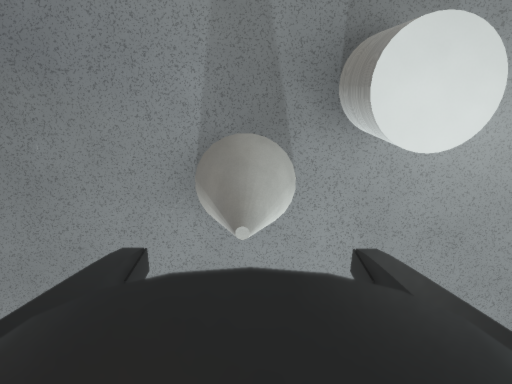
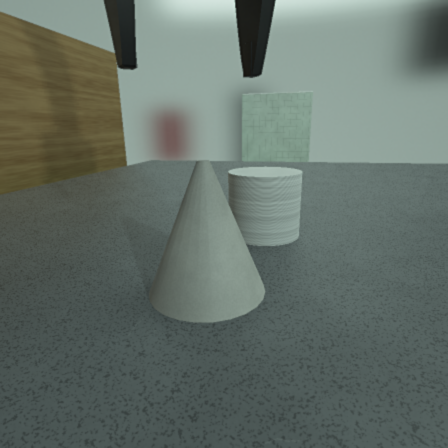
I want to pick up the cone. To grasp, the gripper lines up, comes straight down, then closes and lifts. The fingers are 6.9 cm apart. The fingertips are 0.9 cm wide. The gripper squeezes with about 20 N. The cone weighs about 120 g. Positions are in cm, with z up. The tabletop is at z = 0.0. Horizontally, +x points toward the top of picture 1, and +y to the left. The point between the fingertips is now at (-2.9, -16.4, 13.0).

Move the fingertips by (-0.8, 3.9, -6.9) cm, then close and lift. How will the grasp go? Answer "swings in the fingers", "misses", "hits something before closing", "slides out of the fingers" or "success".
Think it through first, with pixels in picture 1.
Open fingertips: (118, 206) and (243, 207)
Their height above the table: 6.0 cm
Way in: a finger hits the cone at (244, 226).
Answer: hits something before closing

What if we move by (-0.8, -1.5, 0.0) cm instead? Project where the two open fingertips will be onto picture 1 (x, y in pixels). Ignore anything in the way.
(195, 278) and (393, 279)

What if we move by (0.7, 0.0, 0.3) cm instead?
(142, 245) and (356, 246)

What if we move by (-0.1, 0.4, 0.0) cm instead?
(136, 262) and (338, 263)

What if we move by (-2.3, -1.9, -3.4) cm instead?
(217, 264) and (365, 265)

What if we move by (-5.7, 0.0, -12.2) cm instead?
(205, 241) and (296, 242)

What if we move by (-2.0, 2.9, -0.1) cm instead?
(76, 306) and (266, 307)

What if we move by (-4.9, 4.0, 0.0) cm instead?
(59, 370) and (238, 370)
